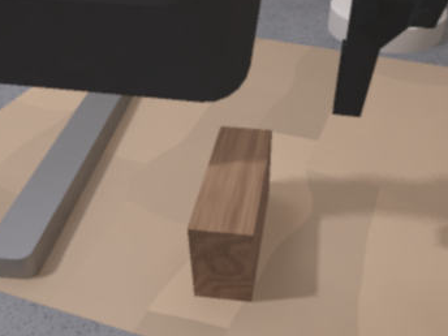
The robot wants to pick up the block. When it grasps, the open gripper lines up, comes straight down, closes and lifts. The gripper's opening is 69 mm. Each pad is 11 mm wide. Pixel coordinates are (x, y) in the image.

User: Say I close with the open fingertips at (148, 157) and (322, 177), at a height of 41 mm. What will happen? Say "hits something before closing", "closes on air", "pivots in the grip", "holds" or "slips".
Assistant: closes on air
